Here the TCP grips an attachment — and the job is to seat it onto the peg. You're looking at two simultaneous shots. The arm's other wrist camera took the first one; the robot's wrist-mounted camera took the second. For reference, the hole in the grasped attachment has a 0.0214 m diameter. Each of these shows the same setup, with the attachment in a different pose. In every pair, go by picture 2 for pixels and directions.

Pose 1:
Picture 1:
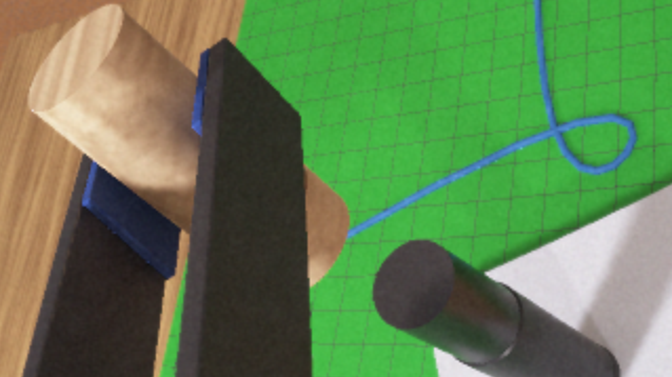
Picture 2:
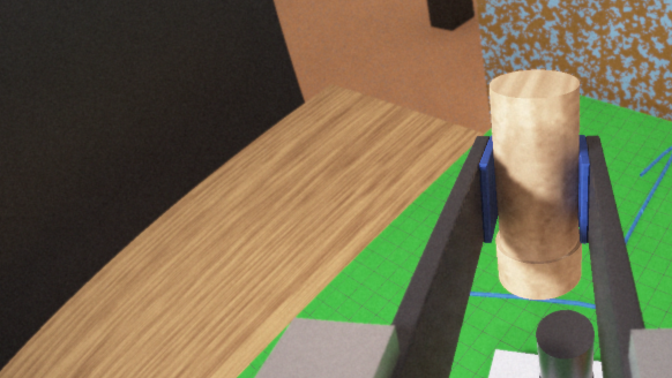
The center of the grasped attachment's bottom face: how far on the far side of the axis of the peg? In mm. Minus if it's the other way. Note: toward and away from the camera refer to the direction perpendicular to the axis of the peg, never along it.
2.7

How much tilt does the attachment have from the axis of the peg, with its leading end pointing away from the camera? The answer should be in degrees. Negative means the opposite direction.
-13

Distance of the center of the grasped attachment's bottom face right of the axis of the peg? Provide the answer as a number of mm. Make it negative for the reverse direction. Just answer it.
-6.9
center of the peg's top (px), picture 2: x=565, y=333

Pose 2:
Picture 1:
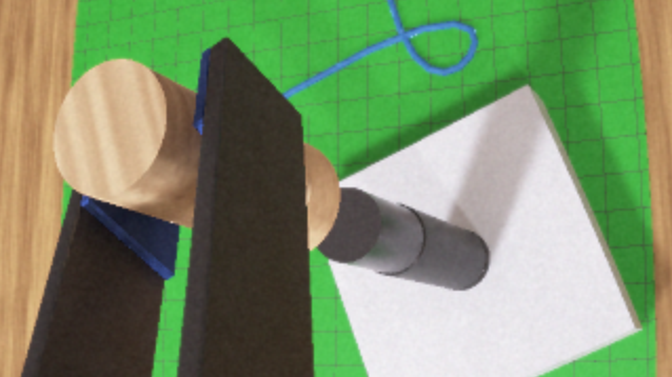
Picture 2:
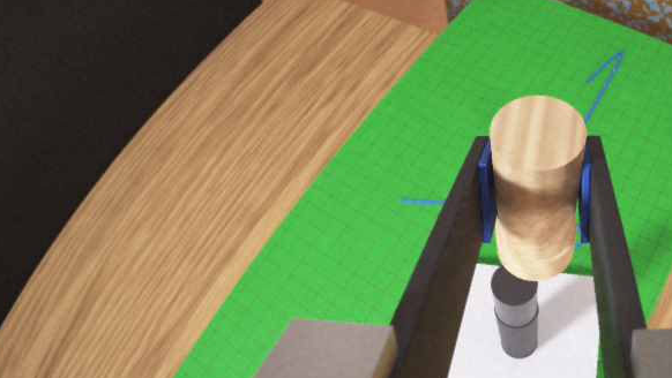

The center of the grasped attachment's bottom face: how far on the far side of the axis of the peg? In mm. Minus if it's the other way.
-8.0

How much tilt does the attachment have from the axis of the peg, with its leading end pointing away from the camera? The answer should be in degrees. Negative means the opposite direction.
-3

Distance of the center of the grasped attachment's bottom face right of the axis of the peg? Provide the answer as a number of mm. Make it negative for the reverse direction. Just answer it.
8.3
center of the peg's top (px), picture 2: x=514, y=283

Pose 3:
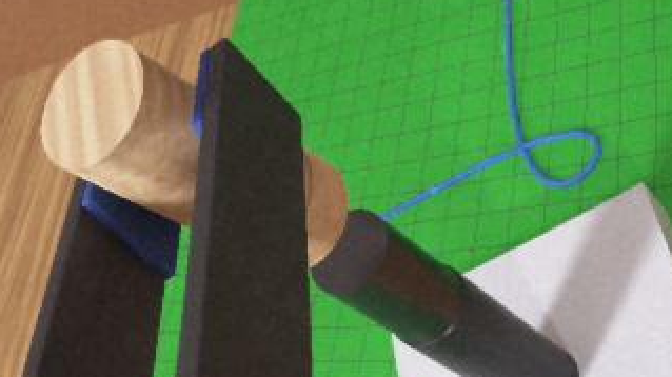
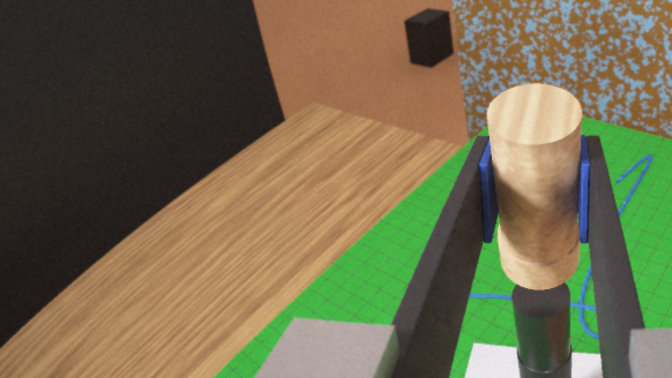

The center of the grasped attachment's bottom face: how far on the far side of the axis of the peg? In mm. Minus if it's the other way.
-0.3

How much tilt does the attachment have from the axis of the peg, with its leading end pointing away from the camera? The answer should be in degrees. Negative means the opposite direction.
10

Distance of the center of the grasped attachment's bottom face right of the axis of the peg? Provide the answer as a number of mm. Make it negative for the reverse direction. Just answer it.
0.3
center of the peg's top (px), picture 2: x=541, y=295

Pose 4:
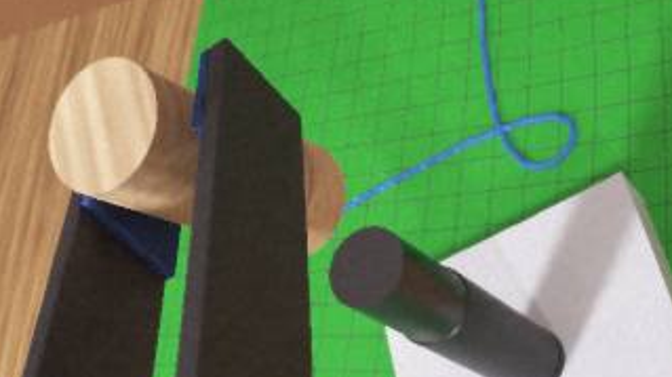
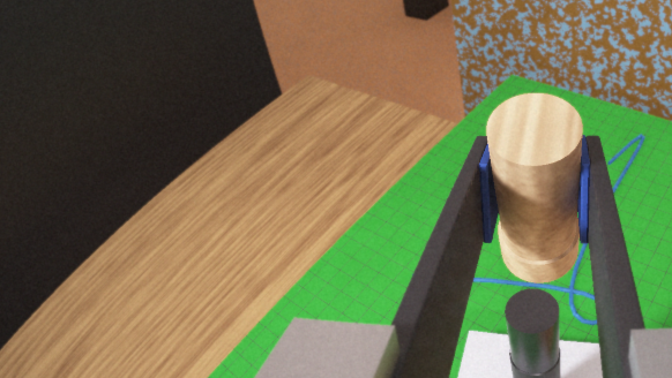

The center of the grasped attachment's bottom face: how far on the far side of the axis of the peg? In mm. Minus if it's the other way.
1.7

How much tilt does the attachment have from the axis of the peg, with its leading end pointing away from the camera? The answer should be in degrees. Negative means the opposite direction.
11

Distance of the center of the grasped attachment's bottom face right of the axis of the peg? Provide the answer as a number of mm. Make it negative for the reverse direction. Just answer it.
3.8
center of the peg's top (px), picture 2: x=532, y=310

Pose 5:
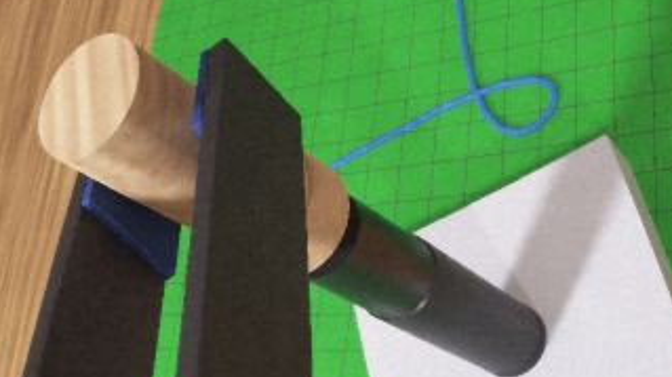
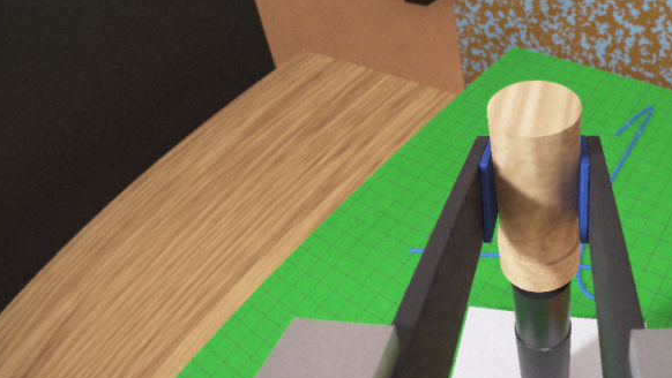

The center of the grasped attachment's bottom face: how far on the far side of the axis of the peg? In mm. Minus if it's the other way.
0.0

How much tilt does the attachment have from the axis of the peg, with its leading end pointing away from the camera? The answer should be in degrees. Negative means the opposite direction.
0

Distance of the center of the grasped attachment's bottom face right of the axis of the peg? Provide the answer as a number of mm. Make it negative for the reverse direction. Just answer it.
0.0
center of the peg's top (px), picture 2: x=540, y=274
